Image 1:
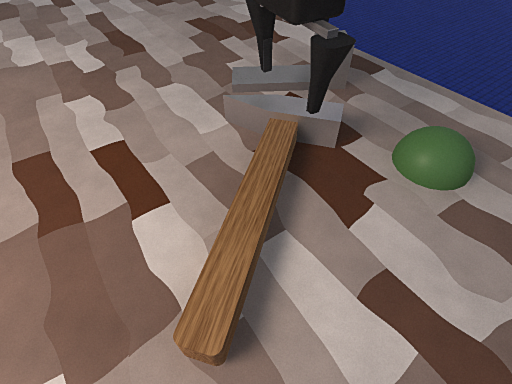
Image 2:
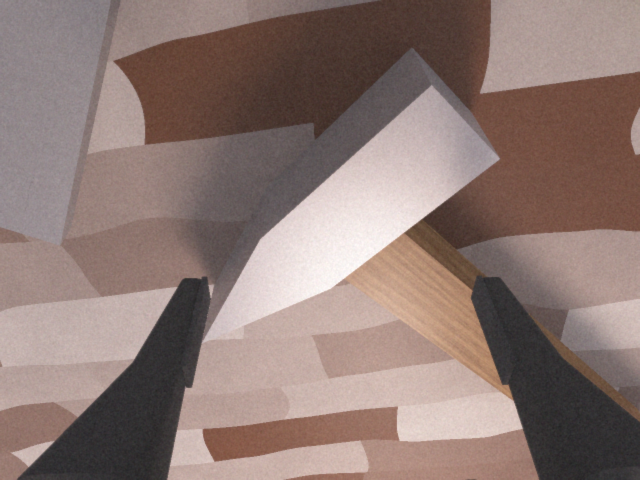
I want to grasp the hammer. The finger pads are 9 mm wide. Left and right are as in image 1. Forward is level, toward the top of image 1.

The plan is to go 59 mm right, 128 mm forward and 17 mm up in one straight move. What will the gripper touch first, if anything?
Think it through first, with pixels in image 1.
Path of the gripper's tip: (287, 89) to (331, 18)
Height above the table: 50 mm to 67 mm
Nothing is in the way.
Answer: Nothing
